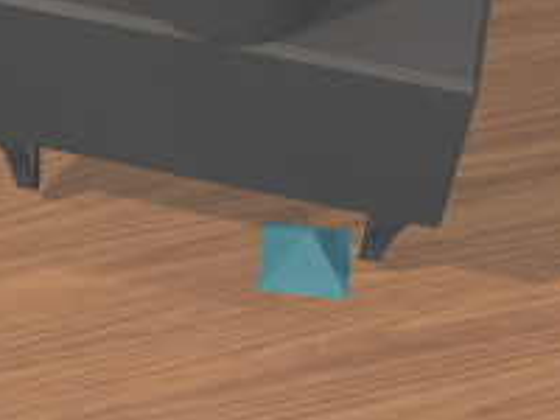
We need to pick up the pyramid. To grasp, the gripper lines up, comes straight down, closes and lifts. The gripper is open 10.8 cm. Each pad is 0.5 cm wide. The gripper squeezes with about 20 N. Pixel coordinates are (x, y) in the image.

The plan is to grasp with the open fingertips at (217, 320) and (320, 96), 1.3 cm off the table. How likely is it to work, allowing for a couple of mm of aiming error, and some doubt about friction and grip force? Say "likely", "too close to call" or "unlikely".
unlikely
